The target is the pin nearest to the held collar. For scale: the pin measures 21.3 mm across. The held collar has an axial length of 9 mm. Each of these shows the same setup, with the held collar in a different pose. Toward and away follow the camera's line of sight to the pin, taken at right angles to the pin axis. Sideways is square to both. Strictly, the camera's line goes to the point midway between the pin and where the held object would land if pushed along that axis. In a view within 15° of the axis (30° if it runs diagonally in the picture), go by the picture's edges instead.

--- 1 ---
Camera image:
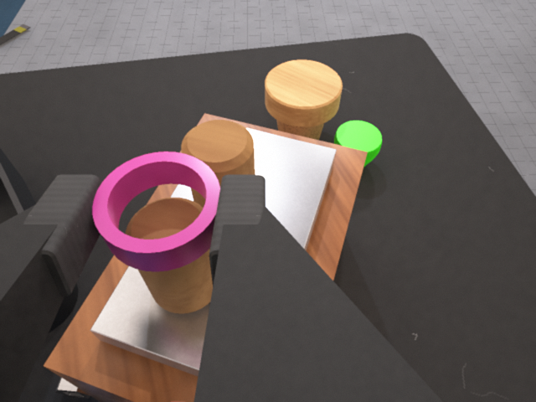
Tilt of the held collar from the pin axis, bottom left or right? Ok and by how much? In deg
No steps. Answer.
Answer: 0 degrees
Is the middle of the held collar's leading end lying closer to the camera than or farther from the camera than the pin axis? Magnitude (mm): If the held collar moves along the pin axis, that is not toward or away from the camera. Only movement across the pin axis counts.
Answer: farther, 0.1 mm

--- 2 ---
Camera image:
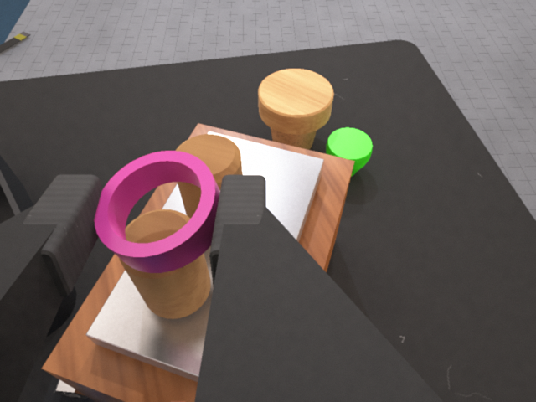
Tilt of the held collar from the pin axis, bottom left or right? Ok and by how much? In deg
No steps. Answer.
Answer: right, 10 degrees
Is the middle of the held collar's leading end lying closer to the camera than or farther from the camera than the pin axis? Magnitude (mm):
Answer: closer, 2.8 mm

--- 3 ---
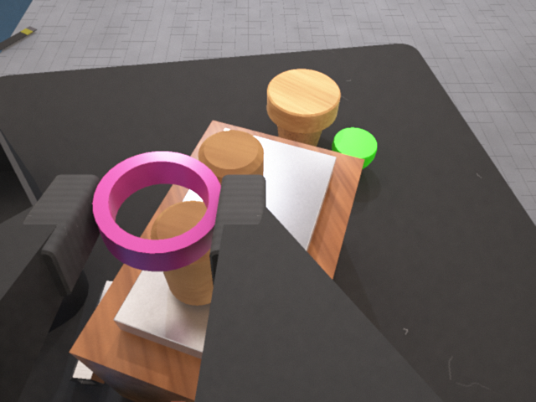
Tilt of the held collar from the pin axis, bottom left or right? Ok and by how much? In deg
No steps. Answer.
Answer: left, 6 degrees
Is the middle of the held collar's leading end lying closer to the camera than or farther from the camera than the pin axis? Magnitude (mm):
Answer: closer, 4.8 mm

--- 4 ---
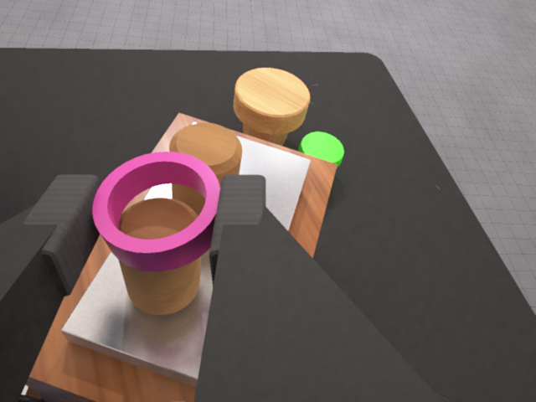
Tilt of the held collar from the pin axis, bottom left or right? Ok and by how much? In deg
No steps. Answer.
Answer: right, 9 degrees
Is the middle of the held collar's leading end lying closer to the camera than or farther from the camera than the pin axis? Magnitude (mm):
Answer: farther, 0.3 mm
